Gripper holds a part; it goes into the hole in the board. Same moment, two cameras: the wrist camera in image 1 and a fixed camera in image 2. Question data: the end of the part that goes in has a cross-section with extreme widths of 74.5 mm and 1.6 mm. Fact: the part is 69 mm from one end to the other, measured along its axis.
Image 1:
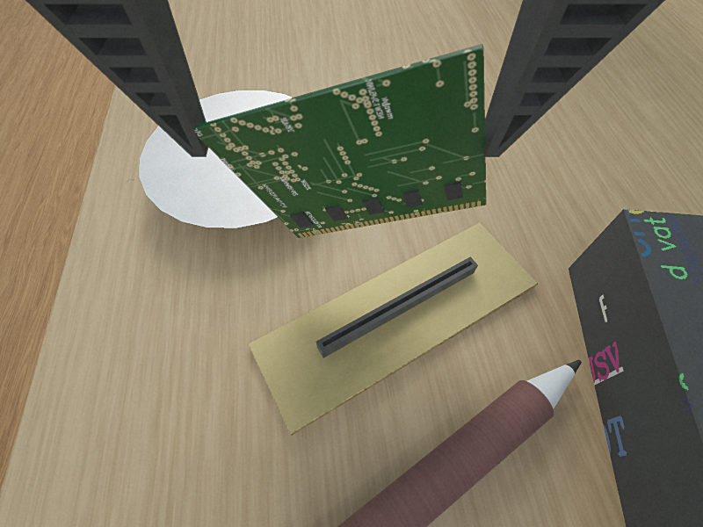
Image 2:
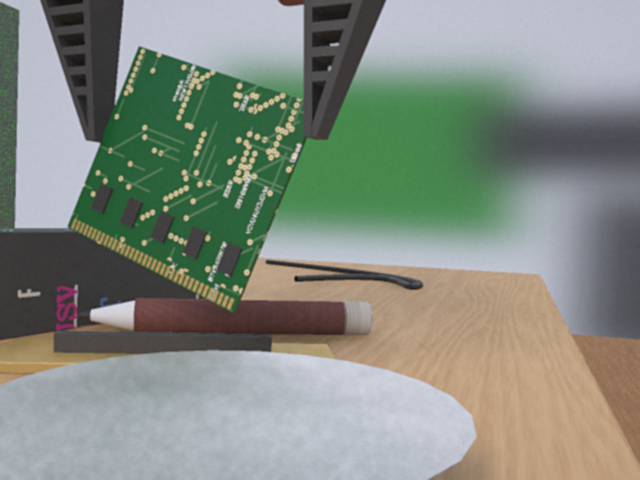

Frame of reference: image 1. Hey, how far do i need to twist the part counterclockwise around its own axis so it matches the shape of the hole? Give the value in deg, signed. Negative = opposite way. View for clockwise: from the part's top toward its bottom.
30
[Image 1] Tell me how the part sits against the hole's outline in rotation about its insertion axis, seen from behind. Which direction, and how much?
Clockwise, 30 degrees
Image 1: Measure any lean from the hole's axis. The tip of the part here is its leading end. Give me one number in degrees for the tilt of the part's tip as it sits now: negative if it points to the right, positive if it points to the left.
-16°
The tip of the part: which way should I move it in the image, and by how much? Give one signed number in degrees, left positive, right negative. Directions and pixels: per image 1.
16°
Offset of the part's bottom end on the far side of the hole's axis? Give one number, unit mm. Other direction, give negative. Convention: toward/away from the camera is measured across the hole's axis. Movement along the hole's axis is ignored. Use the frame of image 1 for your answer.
19.4
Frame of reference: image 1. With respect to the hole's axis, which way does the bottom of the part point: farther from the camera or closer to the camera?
Farther
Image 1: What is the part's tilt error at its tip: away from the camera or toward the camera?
The tip is off by 13° away from the camera.
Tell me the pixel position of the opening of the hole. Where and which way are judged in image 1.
(401, 301)
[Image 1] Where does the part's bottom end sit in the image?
(386, 221)
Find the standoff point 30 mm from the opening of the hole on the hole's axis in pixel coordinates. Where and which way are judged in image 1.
(411, 264)
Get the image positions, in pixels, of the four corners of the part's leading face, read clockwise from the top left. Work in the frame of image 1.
(302, 234), (481, 202), (481, 206), (302, 237)
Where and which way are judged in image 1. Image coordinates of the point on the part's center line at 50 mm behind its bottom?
(345, 140)
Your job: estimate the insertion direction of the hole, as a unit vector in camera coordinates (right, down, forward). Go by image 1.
[0.00, 0.53, 0.85]
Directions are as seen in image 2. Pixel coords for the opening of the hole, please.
(165, 333)
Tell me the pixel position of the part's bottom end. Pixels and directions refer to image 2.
(145, 267)
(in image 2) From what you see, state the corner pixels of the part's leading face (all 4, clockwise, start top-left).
(69, 228), (73, 229), (231, 311), (228, 310)
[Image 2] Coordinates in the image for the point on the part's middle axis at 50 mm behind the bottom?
(201, 127)
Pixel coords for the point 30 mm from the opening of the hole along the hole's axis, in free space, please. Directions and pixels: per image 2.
(168, 252)
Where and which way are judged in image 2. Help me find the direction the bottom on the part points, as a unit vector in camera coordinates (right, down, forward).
[-0.38, 0.92, 0.04]
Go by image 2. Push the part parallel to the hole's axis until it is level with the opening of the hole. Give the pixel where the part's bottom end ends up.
(143, 346)
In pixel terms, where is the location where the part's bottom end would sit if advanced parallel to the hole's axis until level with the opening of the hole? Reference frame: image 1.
(381, 257)
